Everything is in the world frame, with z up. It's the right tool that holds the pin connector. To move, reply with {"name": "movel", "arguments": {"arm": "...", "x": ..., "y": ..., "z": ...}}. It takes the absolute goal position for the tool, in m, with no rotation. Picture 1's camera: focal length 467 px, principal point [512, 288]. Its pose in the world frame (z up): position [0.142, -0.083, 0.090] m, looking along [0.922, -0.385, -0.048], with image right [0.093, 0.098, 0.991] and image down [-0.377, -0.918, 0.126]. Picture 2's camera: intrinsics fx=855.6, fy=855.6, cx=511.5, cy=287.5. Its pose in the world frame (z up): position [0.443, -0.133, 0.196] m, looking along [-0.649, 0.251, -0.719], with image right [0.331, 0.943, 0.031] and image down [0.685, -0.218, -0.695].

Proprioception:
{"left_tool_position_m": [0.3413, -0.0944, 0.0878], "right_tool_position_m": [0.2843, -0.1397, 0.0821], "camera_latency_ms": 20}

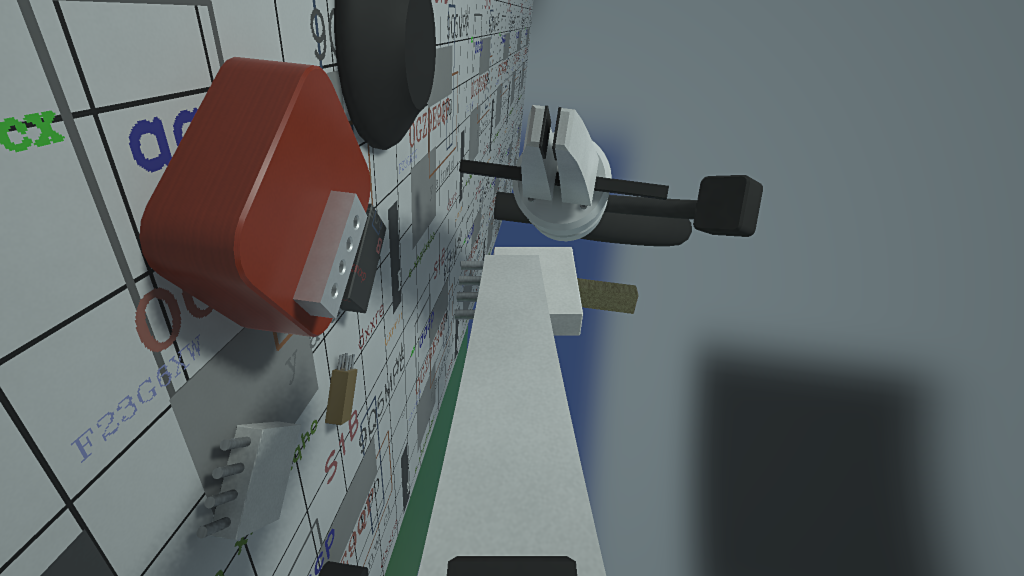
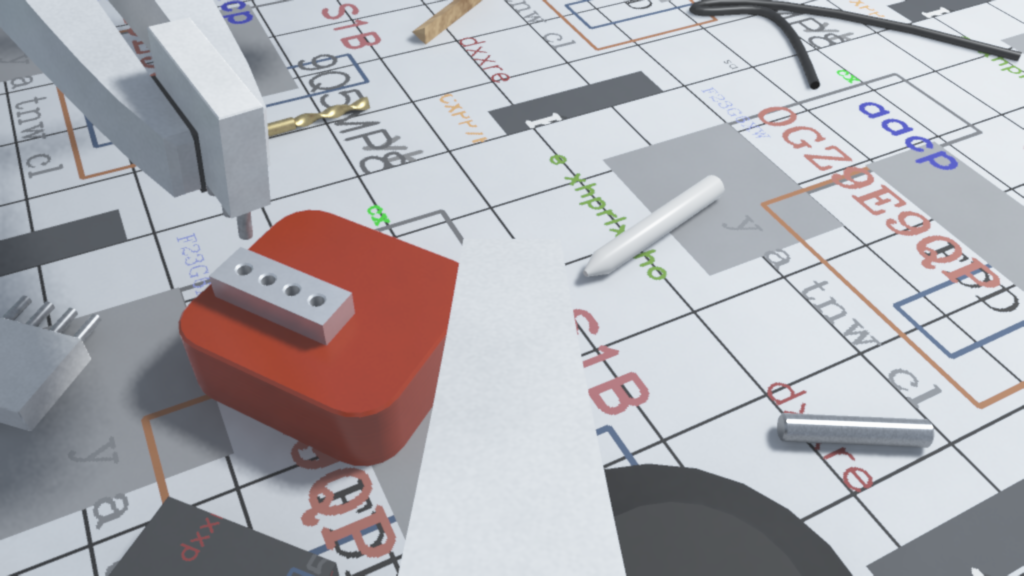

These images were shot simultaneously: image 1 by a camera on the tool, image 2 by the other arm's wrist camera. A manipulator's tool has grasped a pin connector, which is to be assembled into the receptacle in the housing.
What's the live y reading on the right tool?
-0.1397 m
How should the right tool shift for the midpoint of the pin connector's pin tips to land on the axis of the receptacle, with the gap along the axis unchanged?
{"name": "movel", "arguments": {"arm": "right", "x": 0.2794, "y": -0.1313, "z": 0.0821}}
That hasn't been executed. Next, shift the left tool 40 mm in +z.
{"name": "movel", "arguments": {"arm": "left", "x": 0.3413, "y": -0.0944, "z": 0.1278}}
